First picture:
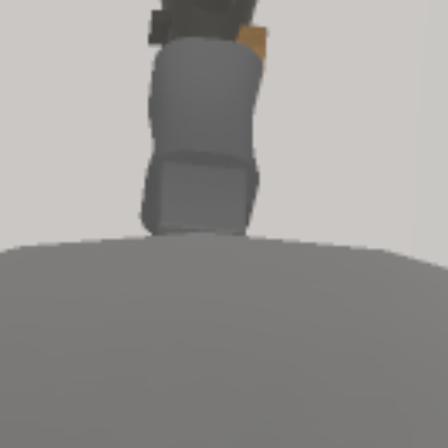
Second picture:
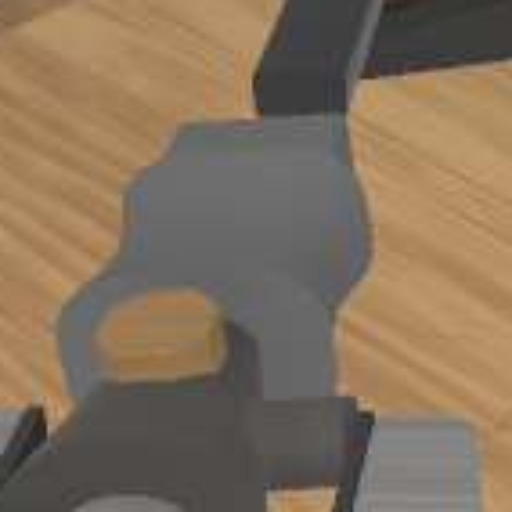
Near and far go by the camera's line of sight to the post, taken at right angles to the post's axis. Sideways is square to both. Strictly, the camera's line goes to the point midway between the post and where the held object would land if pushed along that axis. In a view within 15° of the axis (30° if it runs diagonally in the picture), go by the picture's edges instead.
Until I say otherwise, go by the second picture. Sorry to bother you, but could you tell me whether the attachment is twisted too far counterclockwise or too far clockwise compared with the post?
Counterclockwise
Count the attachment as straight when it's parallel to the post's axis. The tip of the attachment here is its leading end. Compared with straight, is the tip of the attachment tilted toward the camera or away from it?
The tip is tilted 3° away from the camera.
